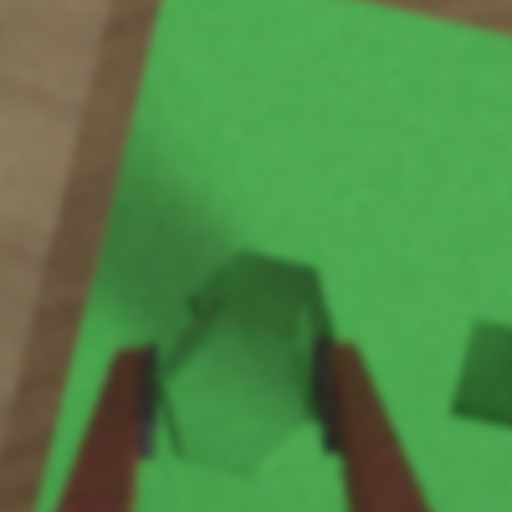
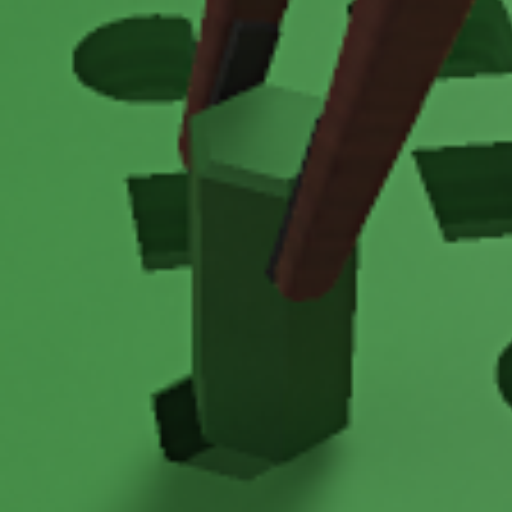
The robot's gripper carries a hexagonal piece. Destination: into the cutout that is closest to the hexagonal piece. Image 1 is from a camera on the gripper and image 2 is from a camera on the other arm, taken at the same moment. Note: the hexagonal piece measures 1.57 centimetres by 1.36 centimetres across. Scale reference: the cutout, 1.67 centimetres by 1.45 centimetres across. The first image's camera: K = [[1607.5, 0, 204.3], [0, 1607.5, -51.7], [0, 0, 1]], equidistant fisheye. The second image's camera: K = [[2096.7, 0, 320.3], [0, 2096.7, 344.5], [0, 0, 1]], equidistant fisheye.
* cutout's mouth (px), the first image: (262, 320)
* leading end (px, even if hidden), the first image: (252, 350)
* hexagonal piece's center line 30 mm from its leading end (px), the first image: (237, 396)
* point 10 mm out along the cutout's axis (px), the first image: (262, 333)
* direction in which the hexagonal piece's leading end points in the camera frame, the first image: [0.08, 0.10, 0.99]
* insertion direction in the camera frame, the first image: [0.04, 0.09, 0.99]
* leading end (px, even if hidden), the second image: (270, 411)
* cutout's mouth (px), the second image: (233, 417)
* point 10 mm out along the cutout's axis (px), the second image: (233, 337)
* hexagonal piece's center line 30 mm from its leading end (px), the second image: (274, 160)
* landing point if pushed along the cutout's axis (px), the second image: (270, 415)
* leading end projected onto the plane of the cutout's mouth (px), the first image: (252, 349)
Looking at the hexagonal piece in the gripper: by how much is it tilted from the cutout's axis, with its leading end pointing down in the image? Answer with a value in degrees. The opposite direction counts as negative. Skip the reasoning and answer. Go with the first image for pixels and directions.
1
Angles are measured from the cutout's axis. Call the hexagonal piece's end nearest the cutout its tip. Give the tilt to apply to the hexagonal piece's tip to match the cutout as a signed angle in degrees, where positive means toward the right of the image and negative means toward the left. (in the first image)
-2°
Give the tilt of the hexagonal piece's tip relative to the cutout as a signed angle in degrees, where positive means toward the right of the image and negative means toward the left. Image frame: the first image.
+2°
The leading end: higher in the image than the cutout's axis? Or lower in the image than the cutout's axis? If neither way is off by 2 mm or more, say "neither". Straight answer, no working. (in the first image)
lower
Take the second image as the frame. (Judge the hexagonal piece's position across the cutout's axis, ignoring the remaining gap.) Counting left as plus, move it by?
3.4 mm
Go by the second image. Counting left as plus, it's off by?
-3.4 mm
